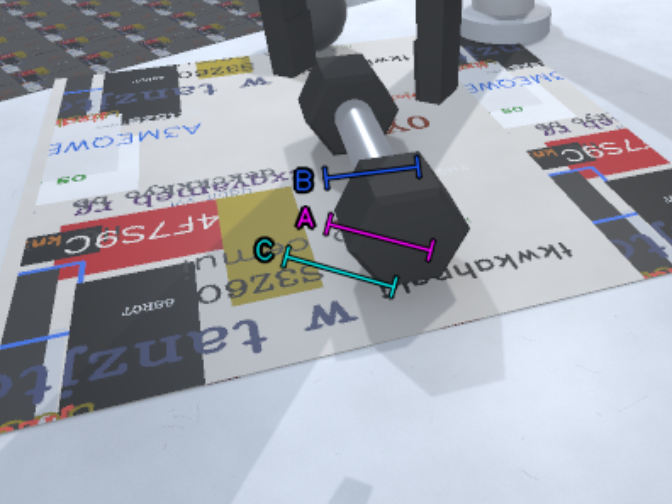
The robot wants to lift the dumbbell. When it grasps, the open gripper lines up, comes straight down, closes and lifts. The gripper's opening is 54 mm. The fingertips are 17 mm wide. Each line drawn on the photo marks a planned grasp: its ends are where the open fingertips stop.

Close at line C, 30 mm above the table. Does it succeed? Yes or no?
No
